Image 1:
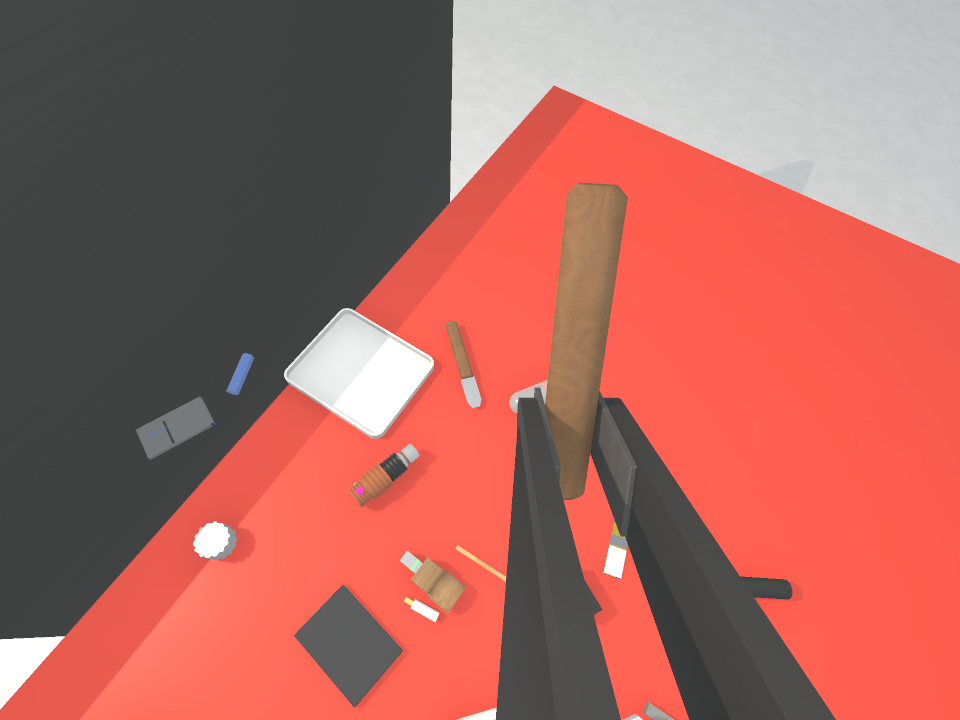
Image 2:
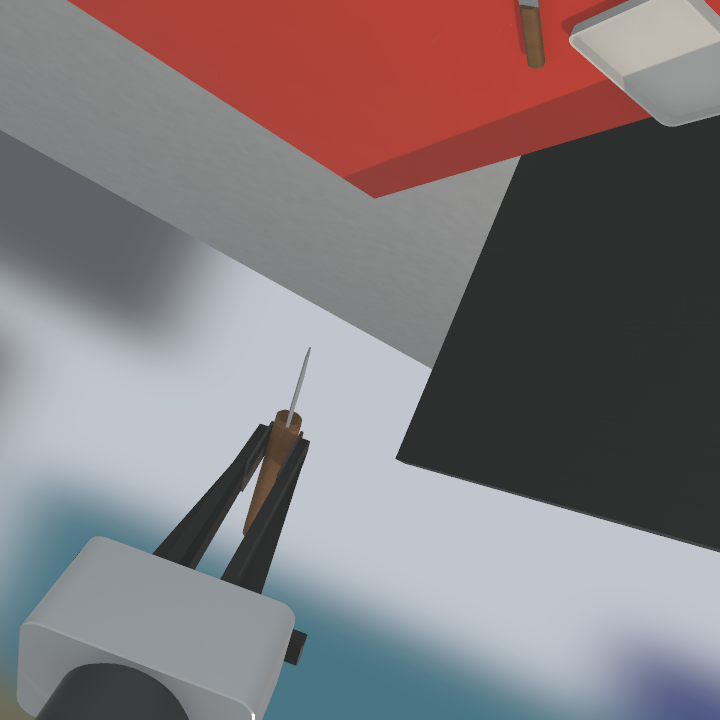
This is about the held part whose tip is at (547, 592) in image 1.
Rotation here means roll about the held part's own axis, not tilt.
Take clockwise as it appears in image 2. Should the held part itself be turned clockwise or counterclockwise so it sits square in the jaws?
Clockwise
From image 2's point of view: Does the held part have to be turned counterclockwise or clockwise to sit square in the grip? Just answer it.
Clockwise
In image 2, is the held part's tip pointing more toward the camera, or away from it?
Toward
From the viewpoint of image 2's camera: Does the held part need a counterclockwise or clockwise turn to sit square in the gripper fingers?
Clockwise
